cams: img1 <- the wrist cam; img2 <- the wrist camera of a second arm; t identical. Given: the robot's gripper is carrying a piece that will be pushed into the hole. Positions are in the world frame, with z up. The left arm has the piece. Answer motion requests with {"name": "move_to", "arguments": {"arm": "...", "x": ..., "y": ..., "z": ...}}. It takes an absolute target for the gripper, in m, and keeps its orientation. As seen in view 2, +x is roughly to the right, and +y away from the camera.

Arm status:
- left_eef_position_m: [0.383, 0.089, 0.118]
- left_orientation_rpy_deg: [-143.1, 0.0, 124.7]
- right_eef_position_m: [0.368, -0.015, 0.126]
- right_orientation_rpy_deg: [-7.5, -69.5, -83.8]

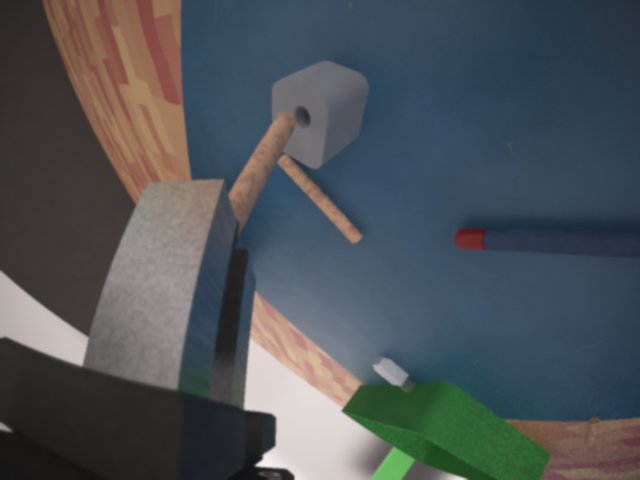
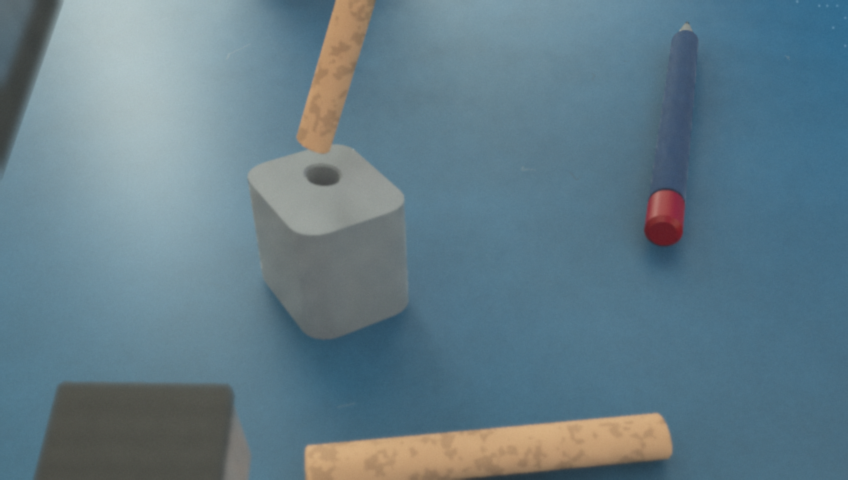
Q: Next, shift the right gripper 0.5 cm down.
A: {"name": "move_to", "arguments": {"arm": "right", "x": 0.368, "y": -0.015, "z": 0.121}}
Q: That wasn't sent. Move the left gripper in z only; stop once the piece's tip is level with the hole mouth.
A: {"name": "move_to", "arguments": {"arm": "left", "x": 0.383, "y": 0.089, "z": 0.112}}
